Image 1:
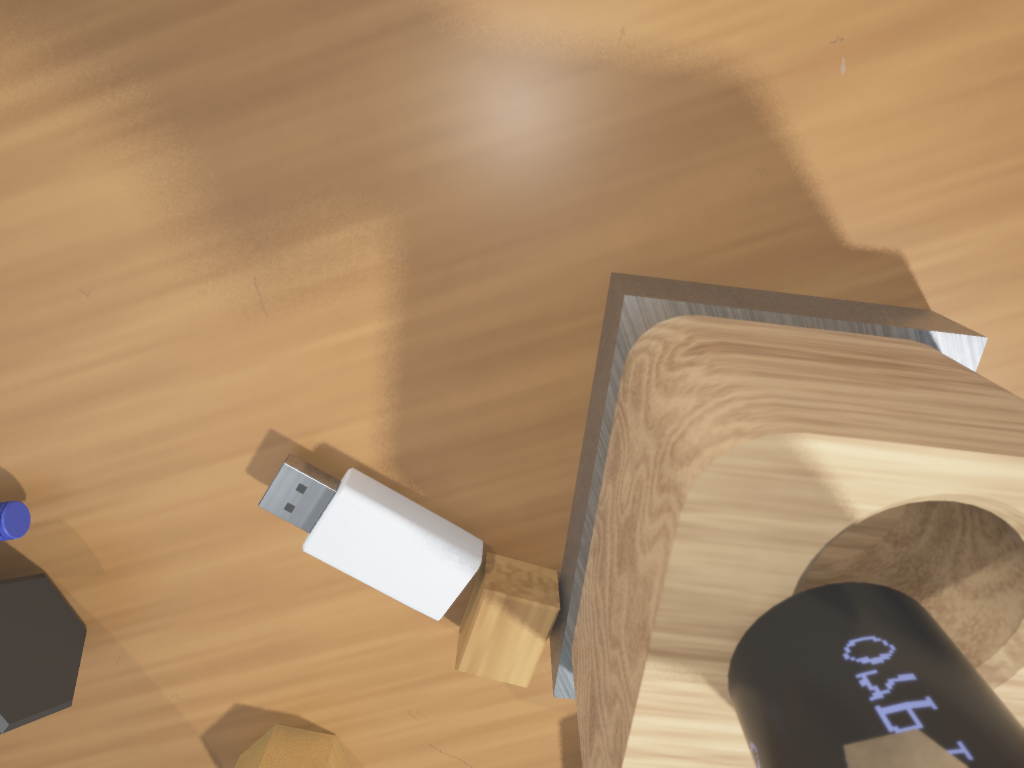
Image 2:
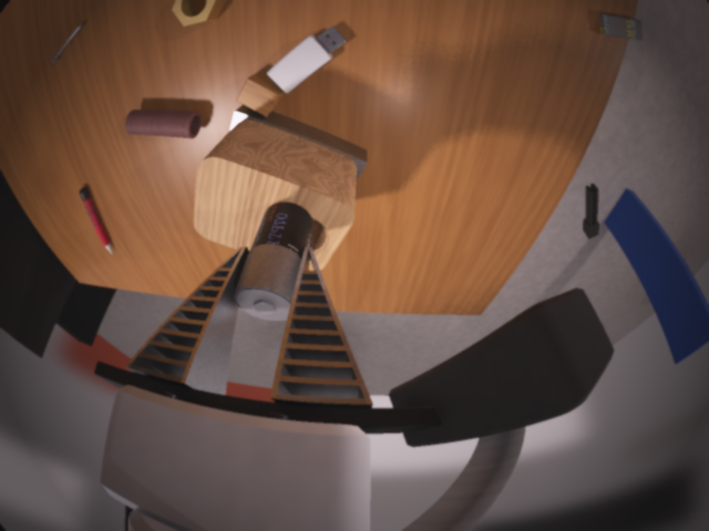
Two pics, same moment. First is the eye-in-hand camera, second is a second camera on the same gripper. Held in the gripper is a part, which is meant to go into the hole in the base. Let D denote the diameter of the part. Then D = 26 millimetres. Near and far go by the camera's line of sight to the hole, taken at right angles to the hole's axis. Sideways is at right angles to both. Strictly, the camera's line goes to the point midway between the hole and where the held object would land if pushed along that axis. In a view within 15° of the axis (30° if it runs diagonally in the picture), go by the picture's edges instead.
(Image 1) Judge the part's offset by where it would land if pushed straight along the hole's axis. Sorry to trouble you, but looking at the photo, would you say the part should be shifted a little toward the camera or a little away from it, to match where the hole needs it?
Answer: toward

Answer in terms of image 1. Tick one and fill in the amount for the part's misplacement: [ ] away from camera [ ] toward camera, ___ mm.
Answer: Away from camera, 1 mm

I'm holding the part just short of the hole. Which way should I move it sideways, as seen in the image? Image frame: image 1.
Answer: Right.

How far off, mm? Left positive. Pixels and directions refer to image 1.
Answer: 12 mm
